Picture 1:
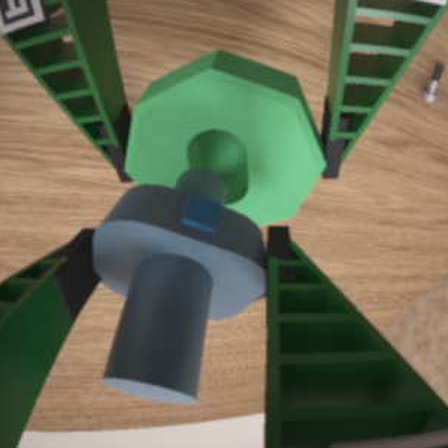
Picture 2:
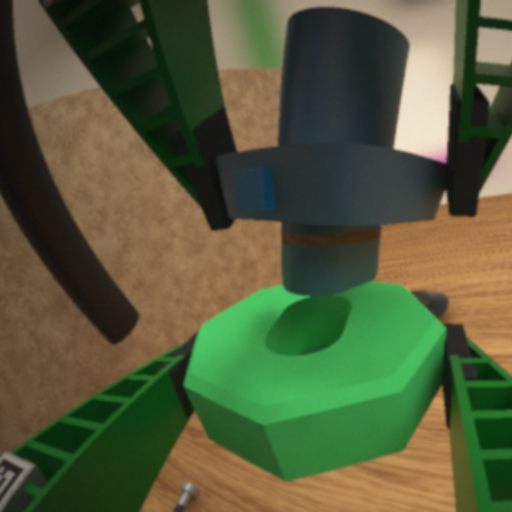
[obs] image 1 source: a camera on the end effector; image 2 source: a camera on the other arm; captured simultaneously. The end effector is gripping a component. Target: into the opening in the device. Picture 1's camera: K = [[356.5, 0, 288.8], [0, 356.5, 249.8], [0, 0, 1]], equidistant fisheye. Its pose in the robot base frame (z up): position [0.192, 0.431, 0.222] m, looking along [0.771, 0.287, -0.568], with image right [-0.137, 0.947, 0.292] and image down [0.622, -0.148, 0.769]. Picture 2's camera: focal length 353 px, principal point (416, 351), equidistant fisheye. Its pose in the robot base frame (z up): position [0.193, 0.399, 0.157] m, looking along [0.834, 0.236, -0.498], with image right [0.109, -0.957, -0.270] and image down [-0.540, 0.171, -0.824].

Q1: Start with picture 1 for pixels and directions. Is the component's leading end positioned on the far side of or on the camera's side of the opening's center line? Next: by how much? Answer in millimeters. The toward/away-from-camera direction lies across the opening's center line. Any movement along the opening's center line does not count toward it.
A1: far side, 4.7 mm
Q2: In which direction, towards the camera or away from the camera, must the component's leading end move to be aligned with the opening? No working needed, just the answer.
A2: towards
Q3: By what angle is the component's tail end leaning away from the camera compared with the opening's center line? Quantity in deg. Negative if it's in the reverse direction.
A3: 8
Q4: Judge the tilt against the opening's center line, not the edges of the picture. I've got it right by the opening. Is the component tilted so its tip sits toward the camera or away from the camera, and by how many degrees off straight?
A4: Tip toward the camera, 8°
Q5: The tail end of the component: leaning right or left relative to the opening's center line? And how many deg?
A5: left, 4 degrees
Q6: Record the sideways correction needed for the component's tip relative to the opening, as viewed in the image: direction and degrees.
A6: Left, 4°
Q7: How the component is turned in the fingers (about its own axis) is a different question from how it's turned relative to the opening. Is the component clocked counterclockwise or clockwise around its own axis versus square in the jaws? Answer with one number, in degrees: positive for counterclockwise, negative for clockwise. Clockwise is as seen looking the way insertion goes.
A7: -26
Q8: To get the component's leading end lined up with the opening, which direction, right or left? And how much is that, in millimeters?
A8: right, 5.4 mm
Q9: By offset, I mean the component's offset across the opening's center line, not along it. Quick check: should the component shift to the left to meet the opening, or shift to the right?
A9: It should shift to the right.
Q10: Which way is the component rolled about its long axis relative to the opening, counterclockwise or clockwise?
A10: clockwise
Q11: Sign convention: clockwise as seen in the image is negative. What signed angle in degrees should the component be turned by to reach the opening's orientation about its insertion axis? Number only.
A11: 26
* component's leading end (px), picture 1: (196, 196)
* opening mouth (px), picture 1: (218, 170)
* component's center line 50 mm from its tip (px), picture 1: (158, 342)
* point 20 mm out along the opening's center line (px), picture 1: (210, 211)
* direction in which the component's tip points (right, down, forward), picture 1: [0.08, -0.84, 0.53]
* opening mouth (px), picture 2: (310, 320)
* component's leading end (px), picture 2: (332, 281)
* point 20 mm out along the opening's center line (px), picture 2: (300, 248)
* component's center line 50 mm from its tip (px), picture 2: (345, 85)
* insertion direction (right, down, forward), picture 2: [0.00, 0.84, 0.54]
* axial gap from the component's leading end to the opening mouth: 9.9 mm
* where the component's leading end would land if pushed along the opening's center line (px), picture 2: (336, 315)
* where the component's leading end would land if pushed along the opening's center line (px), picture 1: (201, 177)
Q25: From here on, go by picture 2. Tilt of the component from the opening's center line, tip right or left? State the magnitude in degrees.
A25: left, 7 degrees
